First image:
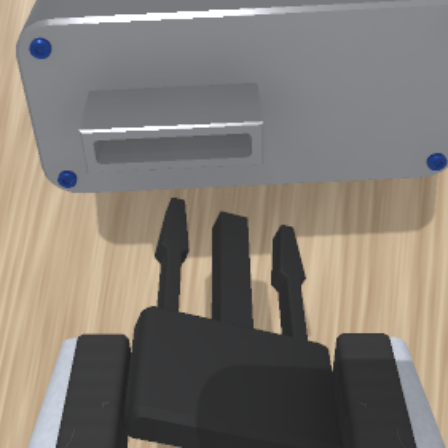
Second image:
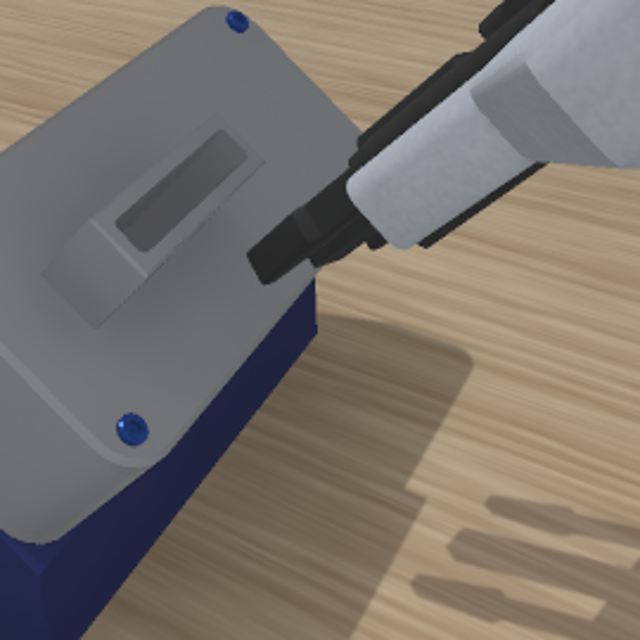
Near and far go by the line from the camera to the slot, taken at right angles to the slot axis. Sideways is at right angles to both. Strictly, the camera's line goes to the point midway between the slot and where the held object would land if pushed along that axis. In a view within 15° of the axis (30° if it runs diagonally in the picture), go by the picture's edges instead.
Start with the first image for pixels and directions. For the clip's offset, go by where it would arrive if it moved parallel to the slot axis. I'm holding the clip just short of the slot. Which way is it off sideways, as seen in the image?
Right.
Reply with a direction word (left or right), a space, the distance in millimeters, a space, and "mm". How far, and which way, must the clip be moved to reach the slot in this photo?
left 10.6 mm
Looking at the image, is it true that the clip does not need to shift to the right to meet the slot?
Yes
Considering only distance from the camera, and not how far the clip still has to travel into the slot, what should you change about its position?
Move it closer to the camera
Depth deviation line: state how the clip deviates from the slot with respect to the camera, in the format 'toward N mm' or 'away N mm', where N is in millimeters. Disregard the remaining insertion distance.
away 18.1 mm
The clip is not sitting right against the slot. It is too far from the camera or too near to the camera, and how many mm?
Too far from the camera, by 18.1 mm.
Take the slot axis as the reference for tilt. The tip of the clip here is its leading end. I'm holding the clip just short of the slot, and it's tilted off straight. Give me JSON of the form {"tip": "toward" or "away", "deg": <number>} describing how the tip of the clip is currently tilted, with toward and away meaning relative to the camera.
{"tip": "toward", "deg": 2.1}
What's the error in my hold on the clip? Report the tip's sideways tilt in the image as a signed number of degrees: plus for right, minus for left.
2.0°
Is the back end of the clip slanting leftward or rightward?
It slants leftward.
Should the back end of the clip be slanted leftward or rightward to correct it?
It should be slanted rightward.
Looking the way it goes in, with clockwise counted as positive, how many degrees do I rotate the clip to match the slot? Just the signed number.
-21.0
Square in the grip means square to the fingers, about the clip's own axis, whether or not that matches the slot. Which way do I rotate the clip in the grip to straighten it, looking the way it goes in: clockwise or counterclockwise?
counterclockwise
